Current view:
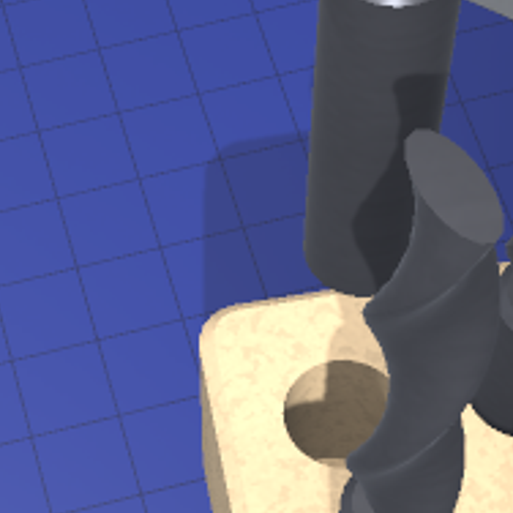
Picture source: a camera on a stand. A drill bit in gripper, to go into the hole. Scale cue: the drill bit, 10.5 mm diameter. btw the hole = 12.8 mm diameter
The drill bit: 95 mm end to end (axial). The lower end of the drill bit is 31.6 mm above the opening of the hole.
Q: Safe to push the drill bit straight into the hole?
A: Yes. It's lined up and straight, so slide it straight in.
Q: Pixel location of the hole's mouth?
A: (344, 413)
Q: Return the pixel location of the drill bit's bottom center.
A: (360, 253)
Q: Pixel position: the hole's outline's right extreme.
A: (405, 420)
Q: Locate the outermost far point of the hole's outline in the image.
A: (350, 360)
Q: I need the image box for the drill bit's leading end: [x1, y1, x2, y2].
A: [314, 214, 407, 293]
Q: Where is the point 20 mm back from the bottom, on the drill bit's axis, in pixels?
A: (375, 123)
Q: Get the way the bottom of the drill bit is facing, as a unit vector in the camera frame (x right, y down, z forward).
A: [0.05, 0.48, 0.88]
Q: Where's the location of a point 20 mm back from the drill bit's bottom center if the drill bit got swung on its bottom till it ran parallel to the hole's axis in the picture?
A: (374, 123)
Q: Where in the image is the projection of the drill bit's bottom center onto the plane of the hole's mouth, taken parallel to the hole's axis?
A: (343, 413)
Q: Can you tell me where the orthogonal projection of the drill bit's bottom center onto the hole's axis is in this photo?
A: (361, 253)
